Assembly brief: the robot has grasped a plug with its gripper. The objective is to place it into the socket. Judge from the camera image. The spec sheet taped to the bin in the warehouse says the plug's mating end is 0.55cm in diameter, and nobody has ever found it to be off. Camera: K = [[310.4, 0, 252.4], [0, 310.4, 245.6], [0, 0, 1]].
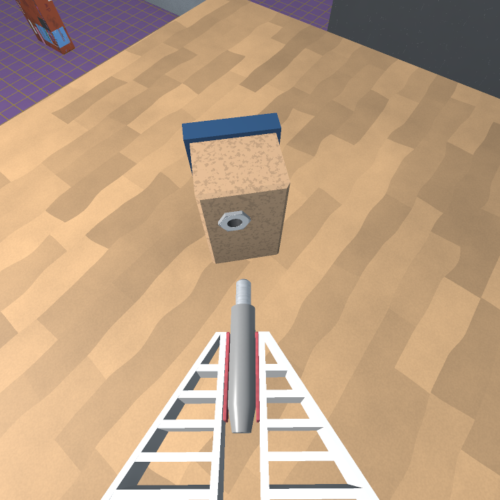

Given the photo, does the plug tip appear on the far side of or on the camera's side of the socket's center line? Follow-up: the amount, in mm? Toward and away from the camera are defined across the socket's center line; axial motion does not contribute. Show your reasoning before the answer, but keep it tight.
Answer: Leading end at [243, 281], socket at [234, 223]
Gap along the axis ≈ 23.7 mm
Pushed straight in, it lands at [234, 228]
Its miss has a component of 5.2 px away from the camera
Scale that way ≈ 1.3 px/mm
Offset = 5.2 / 1.3 = 4.0 mm
Answer: Far side, 4.0 mm
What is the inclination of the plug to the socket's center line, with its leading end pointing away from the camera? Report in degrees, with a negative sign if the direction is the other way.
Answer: 7
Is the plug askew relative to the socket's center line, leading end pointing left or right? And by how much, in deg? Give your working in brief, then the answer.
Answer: Leading end at [243, 281]
30 mm back along its center line: [242, 363]
If it were straight, that would be at [257, 364]
The difference has a component of 14.4 px left
At about 3.06 px/mm, that's 14.4 / 3.06 = 4.7 mm
Its tail end leans asin(4.7 / 30) = 9° that way, so its leading end points right
Answer: Right, 9°
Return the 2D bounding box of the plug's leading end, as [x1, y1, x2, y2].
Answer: [238, 278, 248, 283]
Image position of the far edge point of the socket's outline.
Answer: [235, 227]
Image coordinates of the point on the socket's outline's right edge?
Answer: [242, 221]
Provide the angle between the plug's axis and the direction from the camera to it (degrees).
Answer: 62°
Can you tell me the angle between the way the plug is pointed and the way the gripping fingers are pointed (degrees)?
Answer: 0°
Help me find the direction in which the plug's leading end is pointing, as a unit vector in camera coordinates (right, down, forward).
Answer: [0.00, -0.82, 0.57]
